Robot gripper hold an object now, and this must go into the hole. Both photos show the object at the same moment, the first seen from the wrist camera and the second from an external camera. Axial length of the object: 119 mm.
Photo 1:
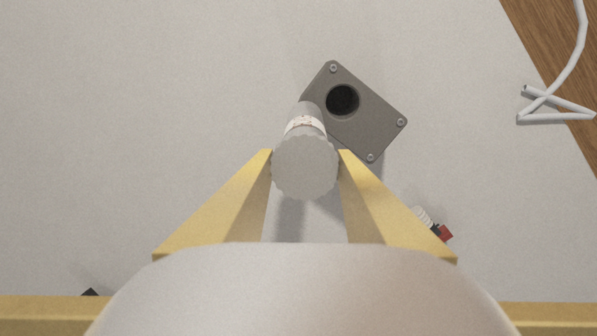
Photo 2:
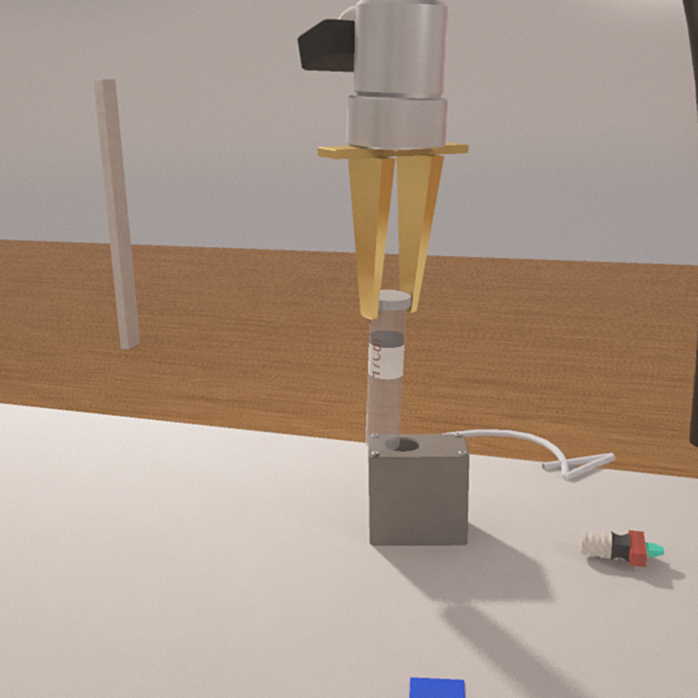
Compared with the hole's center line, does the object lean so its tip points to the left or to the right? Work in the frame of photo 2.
left
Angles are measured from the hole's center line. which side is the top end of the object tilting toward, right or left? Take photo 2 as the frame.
right
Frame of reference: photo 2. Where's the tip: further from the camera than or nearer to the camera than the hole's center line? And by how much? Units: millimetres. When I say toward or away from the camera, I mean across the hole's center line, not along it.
26.0 mm nearer
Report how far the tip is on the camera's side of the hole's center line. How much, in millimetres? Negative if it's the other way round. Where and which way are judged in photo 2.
26.0
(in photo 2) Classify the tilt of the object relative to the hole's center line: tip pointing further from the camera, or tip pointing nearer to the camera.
further
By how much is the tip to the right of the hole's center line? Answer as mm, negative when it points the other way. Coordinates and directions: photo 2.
-16.2
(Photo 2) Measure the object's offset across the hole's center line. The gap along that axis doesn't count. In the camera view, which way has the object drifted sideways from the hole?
To the left
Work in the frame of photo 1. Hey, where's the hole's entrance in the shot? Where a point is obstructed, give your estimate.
[342, 102]
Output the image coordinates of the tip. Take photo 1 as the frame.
[305, 117]
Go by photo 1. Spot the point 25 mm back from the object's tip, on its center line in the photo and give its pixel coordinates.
[305, 124]
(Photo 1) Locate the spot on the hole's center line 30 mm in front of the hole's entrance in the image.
[346, 107]
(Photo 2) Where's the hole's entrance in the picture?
[403, 444]
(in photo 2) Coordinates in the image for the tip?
[382, 445]
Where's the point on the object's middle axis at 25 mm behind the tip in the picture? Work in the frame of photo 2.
[383, 415]
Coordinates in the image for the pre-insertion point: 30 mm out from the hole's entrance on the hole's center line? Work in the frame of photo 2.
[402, 408]
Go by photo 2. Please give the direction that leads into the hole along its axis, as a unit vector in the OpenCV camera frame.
[0.02, 0.96, 0.28]
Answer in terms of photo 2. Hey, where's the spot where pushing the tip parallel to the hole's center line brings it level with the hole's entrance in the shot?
[382, 457]
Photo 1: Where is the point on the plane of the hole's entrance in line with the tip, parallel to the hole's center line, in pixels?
[305, 115]
